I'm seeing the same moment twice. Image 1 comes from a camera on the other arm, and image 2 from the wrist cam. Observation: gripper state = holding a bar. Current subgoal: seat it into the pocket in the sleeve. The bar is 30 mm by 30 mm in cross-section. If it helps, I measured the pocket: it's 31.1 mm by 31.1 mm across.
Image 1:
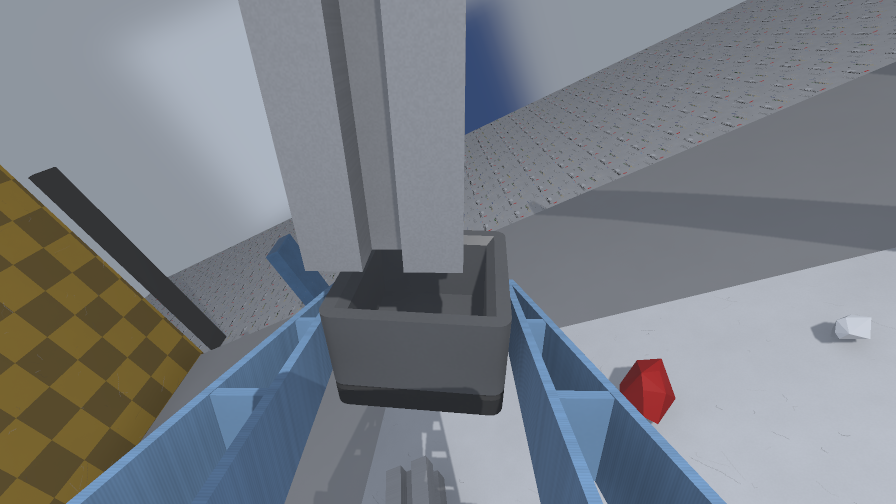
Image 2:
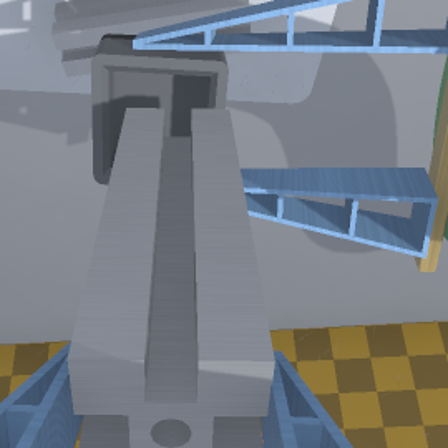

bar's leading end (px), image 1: (395,234)
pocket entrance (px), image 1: (424,267)
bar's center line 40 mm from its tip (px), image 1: (375,21)
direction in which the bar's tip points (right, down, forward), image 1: [0.02, 0.85, 0.52]
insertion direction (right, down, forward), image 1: [0.02, 0.85, 0.53]
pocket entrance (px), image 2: (157,126)
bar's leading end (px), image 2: (177,157)
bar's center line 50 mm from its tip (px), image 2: (175,237)
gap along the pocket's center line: 12.6 mm
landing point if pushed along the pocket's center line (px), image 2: (177,143)
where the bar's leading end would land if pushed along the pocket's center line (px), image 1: (399,281)
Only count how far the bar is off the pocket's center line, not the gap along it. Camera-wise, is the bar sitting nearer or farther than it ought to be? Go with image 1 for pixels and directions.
nearer
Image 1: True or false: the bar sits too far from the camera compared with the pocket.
False
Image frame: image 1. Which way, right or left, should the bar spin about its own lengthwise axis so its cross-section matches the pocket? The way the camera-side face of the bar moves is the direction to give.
left
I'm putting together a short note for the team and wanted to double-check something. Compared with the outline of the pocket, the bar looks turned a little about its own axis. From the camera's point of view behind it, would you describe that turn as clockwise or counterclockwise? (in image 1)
Counterclockwise
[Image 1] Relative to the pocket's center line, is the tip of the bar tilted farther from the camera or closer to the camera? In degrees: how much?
closer, 1°
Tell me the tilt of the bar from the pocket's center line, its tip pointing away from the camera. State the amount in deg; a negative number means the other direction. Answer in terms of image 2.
0
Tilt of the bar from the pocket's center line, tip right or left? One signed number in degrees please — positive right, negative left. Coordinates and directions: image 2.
0
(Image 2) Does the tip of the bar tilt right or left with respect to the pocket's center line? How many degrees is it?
0°
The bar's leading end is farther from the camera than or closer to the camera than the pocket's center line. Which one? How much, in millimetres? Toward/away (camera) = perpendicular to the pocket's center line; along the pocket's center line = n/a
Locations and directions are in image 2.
farther, 5.2 mm
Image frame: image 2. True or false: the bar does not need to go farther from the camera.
True
